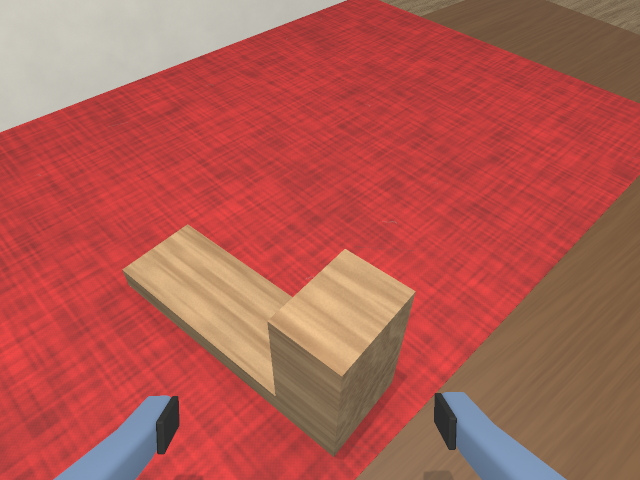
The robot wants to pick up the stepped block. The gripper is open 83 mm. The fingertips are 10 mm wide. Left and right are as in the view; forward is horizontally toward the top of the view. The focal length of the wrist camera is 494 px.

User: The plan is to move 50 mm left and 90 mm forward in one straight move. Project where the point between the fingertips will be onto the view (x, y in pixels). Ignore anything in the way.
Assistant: (198, 215)

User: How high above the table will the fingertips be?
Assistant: 66 mm

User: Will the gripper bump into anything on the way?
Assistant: Yes

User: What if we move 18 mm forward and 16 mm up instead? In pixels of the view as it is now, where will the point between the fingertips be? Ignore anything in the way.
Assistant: (308, 333)

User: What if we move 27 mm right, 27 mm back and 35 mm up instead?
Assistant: (419, 454)

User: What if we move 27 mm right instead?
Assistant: (390, 409)

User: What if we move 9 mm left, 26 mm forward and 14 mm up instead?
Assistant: (282, 316)
